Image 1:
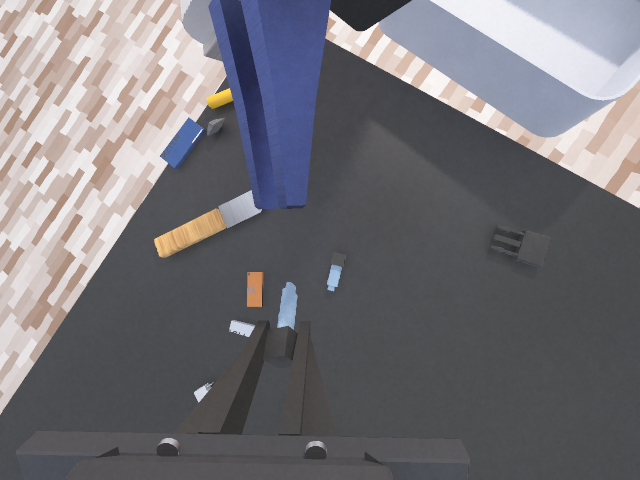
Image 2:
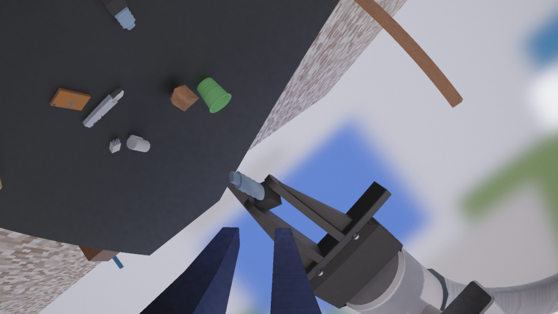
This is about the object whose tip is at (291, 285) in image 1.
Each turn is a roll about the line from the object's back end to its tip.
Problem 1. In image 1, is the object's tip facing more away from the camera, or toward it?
Away
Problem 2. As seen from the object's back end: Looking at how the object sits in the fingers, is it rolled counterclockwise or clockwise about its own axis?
Counterclockwise
